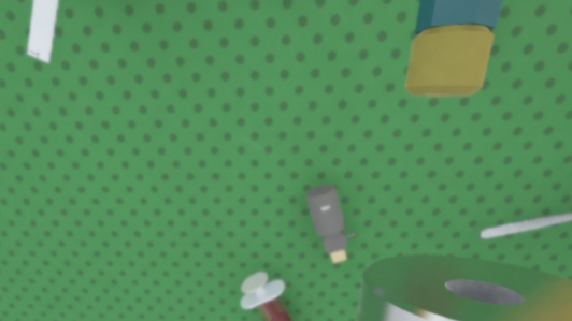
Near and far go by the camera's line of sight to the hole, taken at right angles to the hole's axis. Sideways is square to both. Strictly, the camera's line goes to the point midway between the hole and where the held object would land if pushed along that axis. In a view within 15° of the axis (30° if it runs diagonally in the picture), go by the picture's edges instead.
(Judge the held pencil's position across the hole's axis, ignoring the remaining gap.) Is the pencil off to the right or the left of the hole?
It's off to the left.
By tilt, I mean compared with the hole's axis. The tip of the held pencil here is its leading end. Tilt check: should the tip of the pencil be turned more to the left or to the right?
right
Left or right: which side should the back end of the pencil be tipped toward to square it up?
Left
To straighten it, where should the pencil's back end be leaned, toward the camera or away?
It should be leaned away from the camera.
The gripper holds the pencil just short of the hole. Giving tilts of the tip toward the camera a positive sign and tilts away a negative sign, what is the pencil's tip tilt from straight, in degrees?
-3°
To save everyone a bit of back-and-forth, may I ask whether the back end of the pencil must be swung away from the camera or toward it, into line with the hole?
Away
